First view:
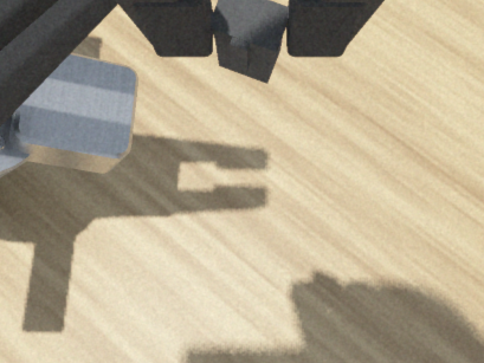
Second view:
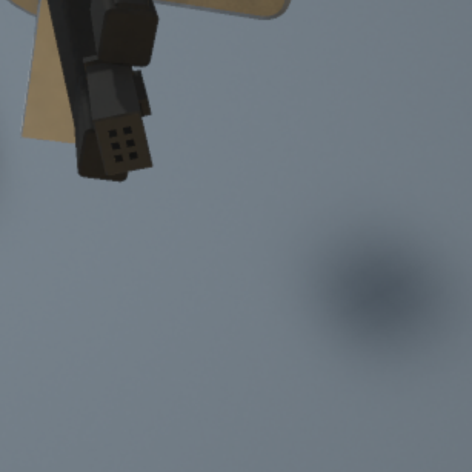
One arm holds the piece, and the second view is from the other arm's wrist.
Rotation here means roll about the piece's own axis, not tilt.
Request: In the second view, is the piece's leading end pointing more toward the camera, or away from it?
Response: toward
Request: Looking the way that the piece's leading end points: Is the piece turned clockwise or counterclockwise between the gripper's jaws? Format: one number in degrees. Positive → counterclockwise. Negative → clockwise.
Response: -21
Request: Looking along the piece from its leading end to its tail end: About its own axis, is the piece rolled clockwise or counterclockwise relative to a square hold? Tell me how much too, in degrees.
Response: counterclockwise, 21 degrees
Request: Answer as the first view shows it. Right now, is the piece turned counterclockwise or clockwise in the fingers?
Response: clockwise
